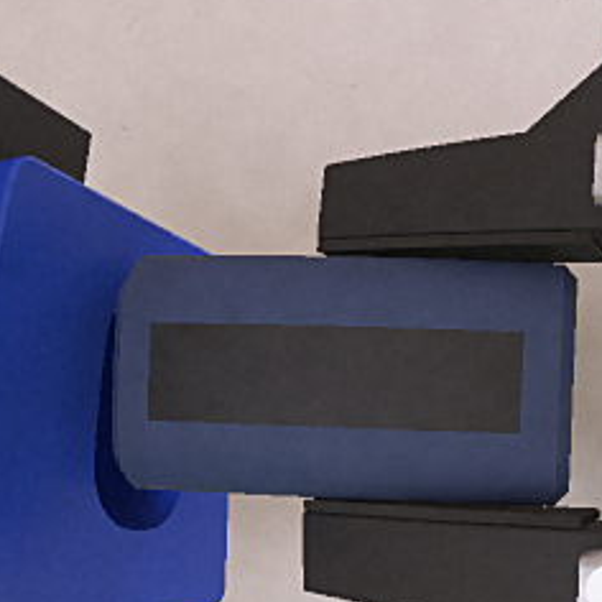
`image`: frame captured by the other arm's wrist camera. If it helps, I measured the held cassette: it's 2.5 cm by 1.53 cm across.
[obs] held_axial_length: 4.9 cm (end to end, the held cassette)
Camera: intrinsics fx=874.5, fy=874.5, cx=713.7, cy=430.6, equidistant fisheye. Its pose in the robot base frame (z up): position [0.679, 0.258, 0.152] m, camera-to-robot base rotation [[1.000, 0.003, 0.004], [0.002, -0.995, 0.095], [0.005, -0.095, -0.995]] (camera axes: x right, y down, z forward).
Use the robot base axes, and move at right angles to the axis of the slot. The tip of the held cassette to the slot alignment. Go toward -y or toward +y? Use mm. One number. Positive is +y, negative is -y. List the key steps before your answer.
Move toward the bottom of the picture ≈ 4.2 mm, along [-0.03, -0.99, -0.12]
Move further from the camera ≈ 3.7 mm, along [0.03, 0.12, -0.99]
y: 4.2 × -0.99 + 3.7 × 0.12 = -3.7 mm
Final answer: -3.7

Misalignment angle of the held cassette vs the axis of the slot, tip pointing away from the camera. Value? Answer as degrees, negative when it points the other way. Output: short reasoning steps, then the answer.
If it were straight, the held cassette would be seen about 51° from end-on
It's seen about 64° from end-on
Its rear end leans 64 - 51 = 13° further from the camera, so its tip points nearer to the camera
Final answer: -13

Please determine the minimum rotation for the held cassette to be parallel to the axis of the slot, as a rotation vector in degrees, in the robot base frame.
[0, -13, -1]

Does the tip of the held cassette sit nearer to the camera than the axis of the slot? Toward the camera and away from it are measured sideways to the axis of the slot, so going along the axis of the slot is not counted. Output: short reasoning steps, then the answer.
Tip at (138, 371), slot at (146, 410)
Gap along the axis ≈ 1.6 mm
Pushed straight in, it lands at (127, 371)
Its miss has a component of 19.5 px nearer to the camera
Scale that way ≈ 5.28 px/mm
Offset = 19.5 / 5.28 = 3.7 mm
Final answer: Yes

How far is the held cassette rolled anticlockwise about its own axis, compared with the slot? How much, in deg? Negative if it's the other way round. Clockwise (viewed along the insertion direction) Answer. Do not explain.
8

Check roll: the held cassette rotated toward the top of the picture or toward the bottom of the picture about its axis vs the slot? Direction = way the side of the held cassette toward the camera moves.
Down

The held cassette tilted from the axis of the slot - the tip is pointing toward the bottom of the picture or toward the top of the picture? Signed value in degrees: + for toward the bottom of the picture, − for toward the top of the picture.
-1

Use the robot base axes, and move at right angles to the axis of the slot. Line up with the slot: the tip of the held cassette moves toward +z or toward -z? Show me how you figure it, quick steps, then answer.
Move toward the bottom of the picture ≈ 4.2 mm, along [-0.03, -0.99, -0.12]
Move further from the camera ≈ 3.7 mm, along [0.03, 0.12, -0.99]
z: 4.2 × -0.12 + 3.7 × -0.99 = -4.2 mm
Final answer: -z
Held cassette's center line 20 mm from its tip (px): (304, 376)
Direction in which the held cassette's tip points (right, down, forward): [-0.98, -0.03, -0.20]
